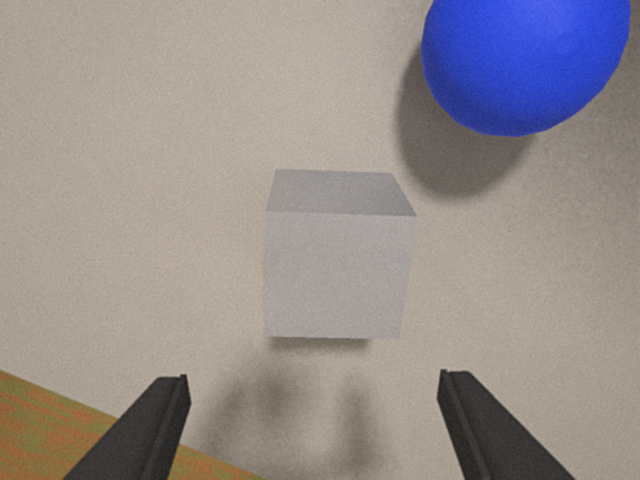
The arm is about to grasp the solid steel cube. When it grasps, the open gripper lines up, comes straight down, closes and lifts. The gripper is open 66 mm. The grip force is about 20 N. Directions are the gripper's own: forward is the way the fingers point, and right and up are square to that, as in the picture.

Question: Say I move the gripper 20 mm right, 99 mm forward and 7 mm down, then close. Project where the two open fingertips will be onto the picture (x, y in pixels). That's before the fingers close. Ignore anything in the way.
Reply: (284, 246) and (422, 244)

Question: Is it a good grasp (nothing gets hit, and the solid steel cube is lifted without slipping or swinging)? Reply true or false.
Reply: false

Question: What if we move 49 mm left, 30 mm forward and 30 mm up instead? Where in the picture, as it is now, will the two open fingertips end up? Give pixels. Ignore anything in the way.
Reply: (33, 241) and (257, 237)

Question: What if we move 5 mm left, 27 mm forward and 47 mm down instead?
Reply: (211, 433) and (392, 429)

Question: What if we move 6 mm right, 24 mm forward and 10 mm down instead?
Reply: (229, 358) and (432, 354)
